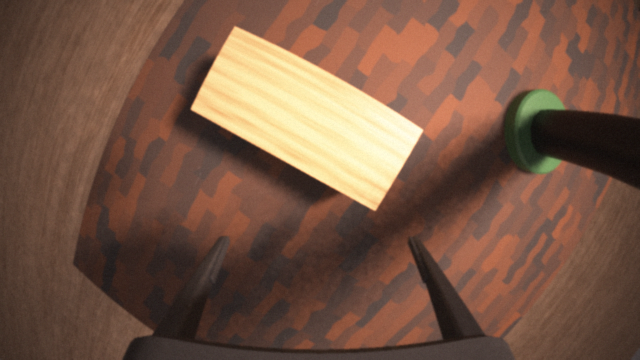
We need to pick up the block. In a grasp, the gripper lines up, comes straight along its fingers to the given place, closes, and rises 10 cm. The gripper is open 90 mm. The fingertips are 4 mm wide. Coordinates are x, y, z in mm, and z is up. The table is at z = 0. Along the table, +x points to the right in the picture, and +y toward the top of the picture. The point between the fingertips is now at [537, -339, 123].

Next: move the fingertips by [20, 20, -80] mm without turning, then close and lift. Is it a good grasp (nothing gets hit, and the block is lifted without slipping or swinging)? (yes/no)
no
